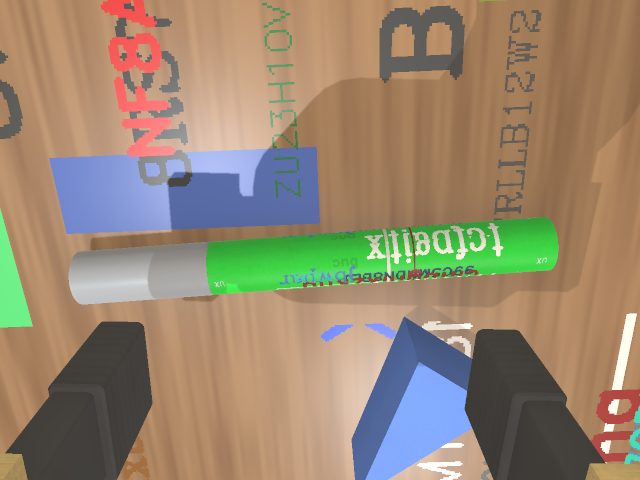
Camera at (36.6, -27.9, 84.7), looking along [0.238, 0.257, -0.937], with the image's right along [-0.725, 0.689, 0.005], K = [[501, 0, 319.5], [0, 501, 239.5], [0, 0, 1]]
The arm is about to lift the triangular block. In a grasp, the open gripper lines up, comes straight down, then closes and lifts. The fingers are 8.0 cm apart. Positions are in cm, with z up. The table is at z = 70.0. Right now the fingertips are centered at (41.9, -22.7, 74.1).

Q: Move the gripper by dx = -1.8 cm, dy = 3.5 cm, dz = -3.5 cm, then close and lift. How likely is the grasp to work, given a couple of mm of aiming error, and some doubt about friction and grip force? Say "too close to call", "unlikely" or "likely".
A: too close to call

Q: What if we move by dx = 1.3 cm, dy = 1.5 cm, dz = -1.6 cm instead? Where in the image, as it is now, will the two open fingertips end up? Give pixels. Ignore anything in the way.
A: (178, 393) and (451, 398)

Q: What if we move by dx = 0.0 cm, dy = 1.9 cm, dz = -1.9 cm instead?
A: (220, 368) and (491, 373)

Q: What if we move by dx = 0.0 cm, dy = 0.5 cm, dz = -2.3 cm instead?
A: (186, 329) and (457, 335)

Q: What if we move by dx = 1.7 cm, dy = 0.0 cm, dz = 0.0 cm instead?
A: (106, 404) and (417, 410)
